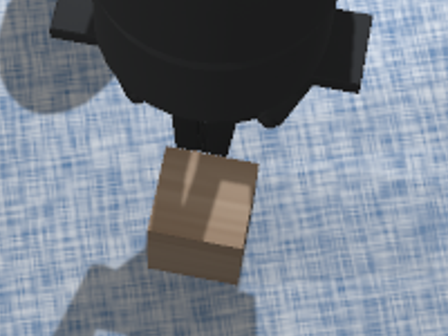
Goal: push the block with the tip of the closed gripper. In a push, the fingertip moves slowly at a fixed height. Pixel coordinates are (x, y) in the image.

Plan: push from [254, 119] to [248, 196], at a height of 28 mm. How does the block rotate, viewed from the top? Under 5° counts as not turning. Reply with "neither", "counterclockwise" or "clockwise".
clockwise
